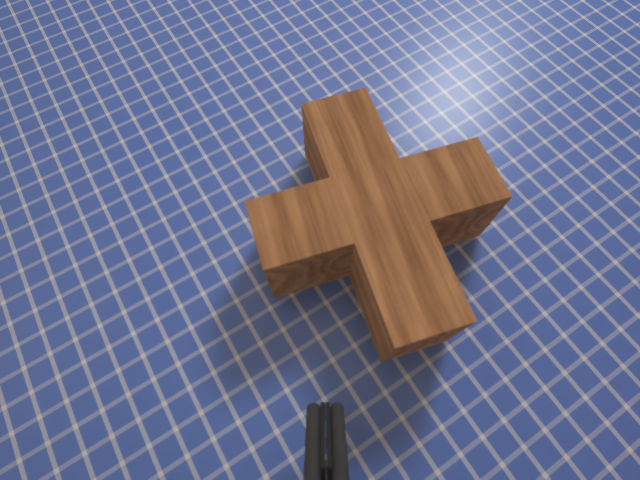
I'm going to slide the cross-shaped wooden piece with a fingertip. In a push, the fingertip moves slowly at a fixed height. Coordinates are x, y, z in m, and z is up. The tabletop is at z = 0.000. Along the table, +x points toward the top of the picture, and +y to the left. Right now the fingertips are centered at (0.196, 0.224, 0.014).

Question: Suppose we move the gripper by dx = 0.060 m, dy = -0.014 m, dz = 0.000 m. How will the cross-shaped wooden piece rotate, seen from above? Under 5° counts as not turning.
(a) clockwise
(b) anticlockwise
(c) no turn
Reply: c
